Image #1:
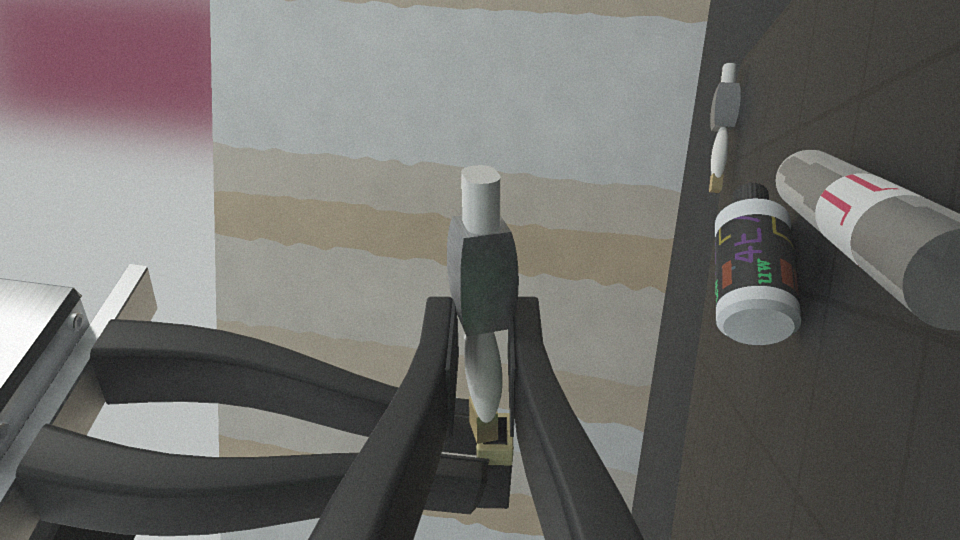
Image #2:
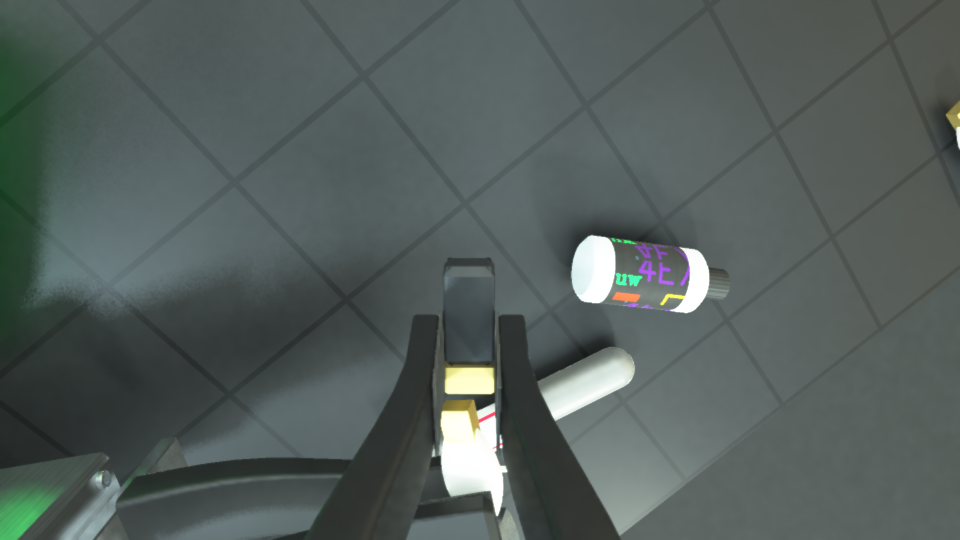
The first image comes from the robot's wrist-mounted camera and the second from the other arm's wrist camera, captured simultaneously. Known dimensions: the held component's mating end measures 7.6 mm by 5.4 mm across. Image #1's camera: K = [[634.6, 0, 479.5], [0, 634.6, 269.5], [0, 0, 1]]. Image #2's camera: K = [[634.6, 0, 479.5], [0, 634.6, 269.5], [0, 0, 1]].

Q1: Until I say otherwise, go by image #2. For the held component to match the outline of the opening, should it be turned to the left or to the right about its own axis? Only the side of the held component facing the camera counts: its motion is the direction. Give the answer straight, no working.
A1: Right
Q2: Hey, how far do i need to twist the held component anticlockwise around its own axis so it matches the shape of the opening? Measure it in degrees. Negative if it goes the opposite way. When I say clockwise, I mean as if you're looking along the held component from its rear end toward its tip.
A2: -16
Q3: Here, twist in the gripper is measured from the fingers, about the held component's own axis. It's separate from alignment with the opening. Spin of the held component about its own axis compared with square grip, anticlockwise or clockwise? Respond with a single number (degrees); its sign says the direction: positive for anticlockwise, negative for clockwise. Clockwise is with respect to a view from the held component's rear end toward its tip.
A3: 16
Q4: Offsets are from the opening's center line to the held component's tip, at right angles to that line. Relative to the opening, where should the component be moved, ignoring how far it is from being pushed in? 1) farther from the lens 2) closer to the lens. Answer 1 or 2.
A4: 1
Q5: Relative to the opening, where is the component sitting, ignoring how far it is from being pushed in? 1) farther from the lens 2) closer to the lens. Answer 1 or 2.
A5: 2
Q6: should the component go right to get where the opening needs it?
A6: yes
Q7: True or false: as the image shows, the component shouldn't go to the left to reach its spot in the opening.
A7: True
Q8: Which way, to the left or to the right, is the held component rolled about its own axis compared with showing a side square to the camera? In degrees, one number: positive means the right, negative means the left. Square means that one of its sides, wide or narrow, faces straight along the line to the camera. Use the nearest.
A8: -25
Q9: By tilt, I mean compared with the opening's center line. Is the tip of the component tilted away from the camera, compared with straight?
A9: Yes
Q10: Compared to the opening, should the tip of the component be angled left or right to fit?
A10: Right.
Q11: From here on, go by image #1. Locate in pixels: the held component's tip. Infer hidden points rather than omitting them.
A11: (483, 431)
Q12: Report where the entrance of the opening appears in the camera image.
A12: (495, 430)
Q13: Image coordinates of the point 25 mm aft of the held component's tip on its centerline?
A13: (482, 353)
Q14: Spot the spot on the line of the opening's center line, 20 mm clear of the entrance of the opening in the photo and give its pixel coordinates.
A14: (497, 382)
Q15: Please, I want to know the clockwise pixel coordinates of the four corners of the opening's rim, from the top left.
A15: (484, 417), (506, 417), (507, 444), (483, 443)
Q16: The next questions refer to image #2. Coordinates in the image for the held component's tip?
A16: (456, 405)
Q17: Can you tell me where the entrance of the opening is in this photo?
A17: (469, 384)
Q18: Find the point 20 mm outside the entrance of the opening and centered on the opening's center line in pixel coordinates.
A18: (470, 452)
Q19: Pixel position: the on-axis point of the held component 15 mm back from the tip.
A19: (468, 457)
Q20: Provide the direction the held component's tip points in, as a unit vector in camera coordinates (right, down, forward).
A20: [-0.19, -0.93, -0.31]
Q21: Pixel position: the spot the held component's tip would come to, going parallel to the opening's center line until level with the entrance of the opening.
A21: (455, 390)
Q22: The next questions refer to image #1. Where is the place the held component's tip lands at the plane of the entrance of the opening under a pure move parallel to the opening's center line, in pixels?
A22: (483, 441)
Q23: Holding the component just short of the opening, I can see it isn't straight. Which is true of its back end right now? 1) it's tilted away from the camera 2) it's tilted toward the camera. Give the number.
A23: 1
